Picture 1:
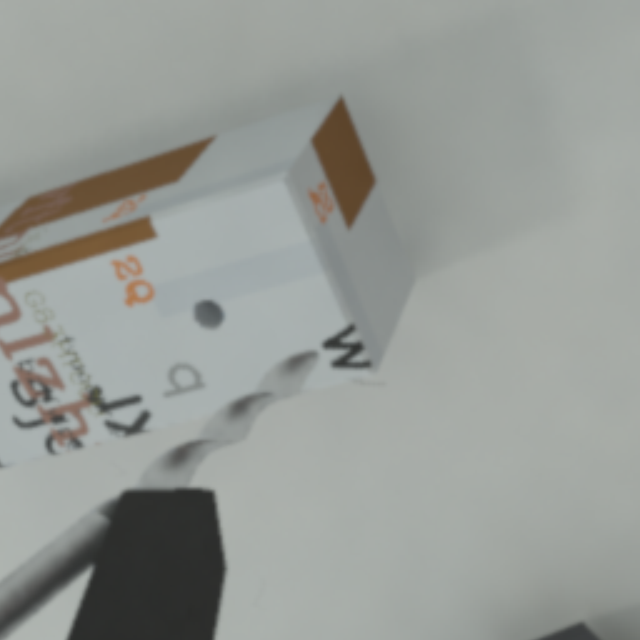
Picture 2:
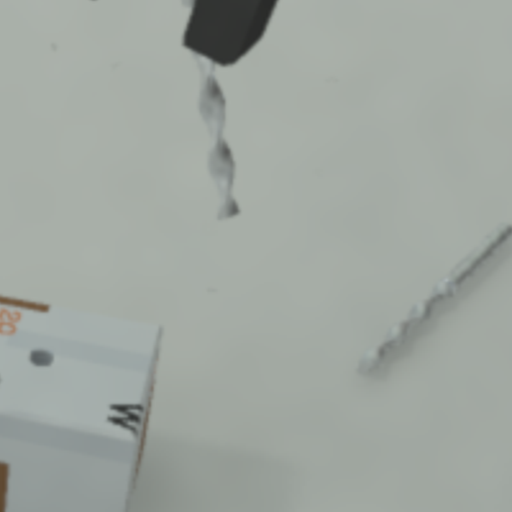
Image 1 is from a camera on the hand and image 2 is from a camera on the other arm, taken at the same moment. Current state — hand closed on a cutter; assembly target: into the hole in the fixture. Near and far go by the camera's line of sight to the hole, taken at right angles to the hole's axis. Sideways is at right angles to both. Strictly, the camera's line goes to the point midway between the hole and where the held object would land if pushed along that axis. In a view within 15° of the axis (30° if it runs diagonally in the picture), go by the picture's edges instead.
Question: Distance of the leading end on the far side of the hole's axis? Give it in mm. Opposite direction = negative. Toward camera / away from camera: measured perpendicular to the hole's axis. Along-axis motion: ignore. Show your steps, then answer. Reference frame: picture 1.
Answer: Picture 1: leading end at (308, 361), hole at (208, 314)
Picture 2: leading end at (228, 215), hole at (41, 357)
Let g be the gap along the axis, d the offset away from picture 1's camera, and s the offset to the right in picture 1
s ≈ 10.0 mm
In picture 1 it looks -1.5 mm out along the axis: 0.55 g + 0.83 d - 0.05 s = -1.5
In picture 2 it looks 19.2 mm out along the axis: 0.75 g - 0.32 d - 0.58 s = 19.2
Solving: g = 25.6 mm, d = -18.2 mm
Final answer: -18.2

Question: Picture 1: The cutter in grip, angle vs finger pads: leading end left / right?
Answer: right

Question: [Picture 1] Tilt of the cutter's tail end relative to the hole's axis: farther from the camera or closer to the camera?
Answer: farther

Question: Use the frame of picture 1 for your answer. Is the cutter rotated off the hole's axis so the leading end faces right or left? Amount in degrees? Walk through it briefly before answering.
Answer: Leading end at (308, 361)
30 mm back along its center line: (72, 553)
If it were straight, that would be at (196, 579)
The difference has a component of 119.3 px left
At about 15.19 px/mm, that's 119.3 / 15.19 = 7.9 mm
Its tail end leans asin(7.9 / 30) = 15° that way, so its leading end points right
Final answer: 15° right
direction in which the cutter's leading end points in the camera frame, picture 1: [0.46, -0.55, 0.70]
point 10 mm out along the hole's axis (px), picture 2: (47, 299)
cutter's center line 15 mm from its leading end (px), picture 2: (210, 100)
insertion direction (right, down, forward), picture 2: [-0.01, 0.76, 0.66]
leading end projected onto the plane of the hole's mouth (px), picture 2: (198, 372)
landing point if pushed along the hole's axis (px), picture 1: (373, 236)

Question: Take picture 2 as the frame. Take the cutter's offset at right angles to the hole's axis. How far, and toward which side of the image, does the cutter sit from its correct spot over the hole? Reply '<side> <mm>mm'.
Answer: right 20.5mm

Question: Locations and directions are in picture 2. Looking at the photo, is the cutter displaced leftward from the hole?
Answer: No
